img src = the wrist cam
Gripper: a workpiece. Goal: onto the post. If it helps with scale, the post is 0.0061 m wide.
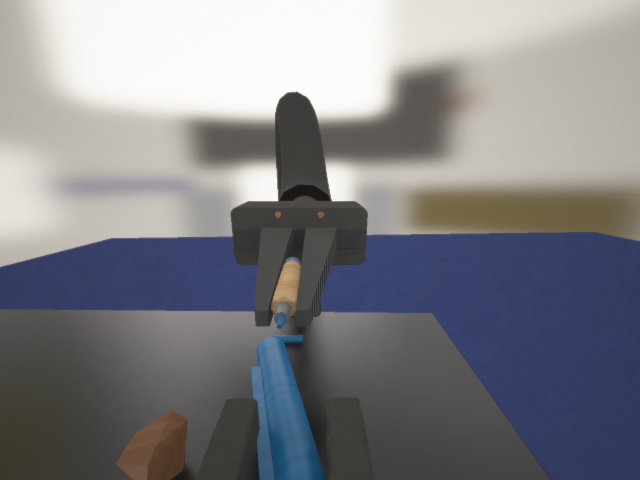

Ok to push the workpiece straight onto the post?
Not yet. Swing the workpiece's tail end 15° left and 9° to the far side, pivoting on its leading end. Shift the workpiece 1 mm right and 5 mm to the near side. Then guide it straight on.
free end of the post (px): [279, 326]
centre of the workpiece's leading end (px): [270, 349]
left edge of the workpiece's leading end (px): [256, 348]
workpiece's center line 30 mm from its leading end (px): [287, 431]
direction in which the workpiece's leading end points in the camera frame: [-0.31, -0.18, 0.93]
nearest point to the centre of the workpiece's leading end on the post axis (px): [276, 338]
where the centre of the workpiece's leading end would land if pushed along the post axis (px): [273, 336]
